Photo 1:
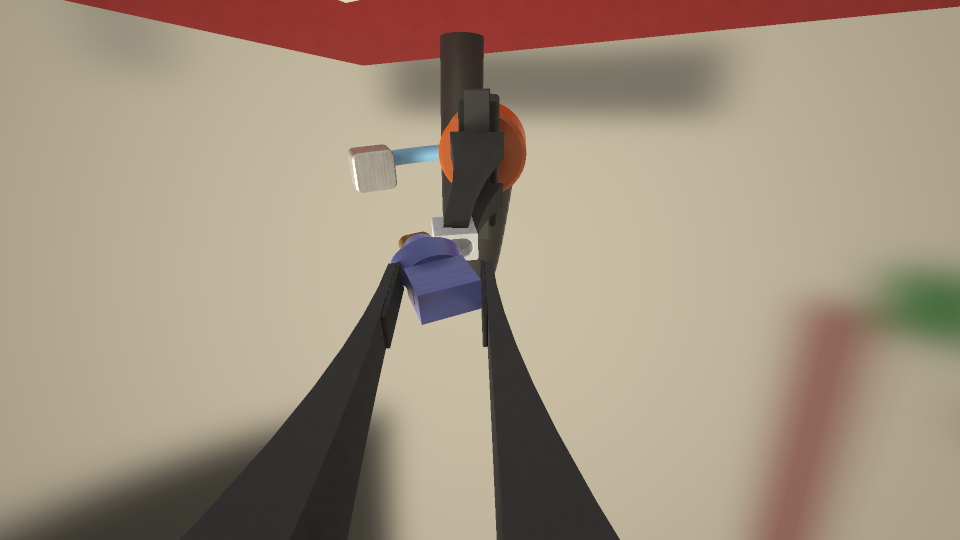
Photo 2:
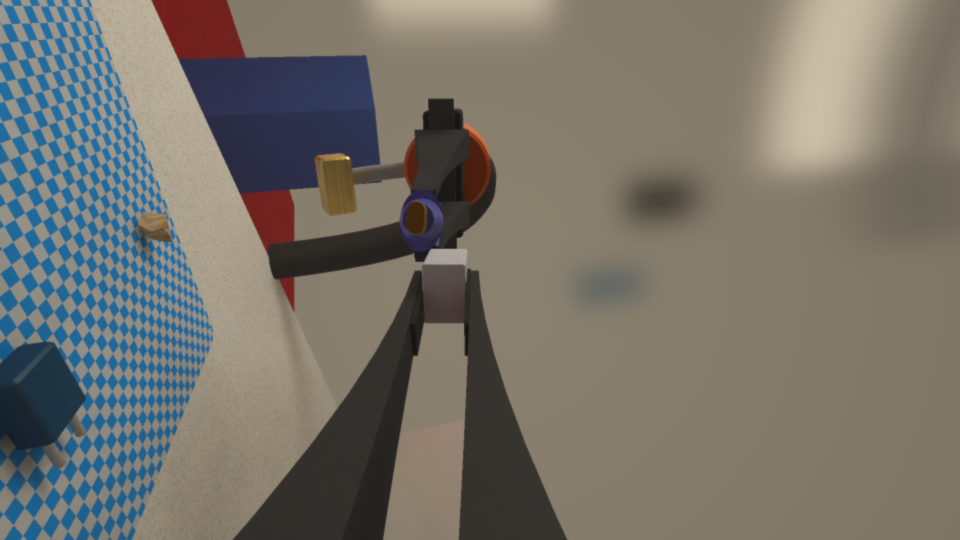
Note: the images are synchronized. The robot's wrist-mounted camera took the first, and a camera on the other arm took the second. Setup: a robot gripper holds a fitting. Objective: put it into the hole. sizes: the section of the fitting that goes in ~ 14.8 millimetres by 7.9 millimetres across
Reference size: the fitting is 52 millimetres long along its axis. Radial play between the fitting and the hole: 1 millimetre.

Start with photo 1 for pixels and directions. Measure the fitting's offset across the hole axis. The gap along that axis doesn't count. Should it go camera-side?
No.

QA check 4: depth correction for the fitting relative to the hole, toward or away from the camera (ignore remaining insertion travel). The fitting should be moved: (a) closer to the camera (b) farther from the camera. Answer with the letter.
b

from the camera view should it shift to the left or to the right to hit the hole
to the right

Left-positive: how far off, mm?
19.0 mm

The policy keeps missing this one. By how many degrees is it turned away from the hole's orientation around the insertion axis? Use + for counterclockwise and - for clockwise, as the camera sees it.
3.0°

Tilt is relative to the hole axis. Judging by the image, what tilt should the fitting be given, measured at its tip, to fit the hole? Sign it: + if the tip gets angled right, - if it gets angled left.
12.6°

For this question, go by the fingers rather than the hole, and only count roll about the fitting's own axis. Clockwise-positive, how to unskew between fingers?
+3.1°

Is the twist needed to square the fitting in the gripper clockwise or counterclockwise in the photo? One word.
clockwise
